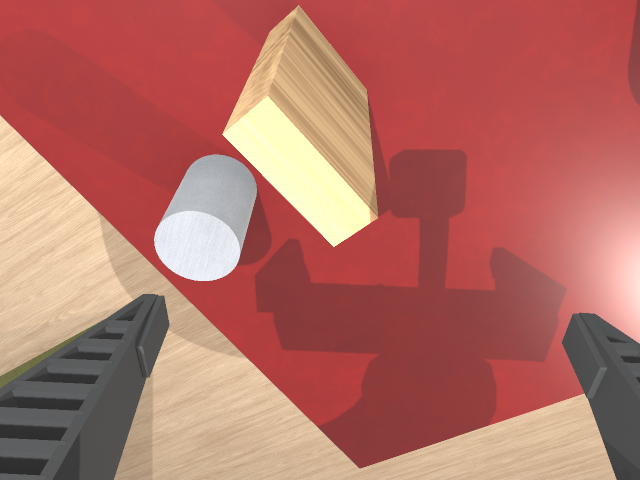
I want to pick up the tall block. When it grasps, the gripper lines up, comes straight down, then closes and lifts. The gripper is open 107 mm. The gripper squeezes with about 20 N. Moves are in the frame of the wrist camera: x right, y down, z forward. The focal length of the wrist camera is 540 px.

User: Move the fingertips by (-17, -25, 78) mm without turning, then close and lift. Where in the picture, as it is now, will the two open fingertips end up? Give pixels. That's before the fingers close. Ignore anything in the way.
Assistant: (180, 224) and (439, 235)

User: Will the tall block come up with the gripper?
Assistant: No.
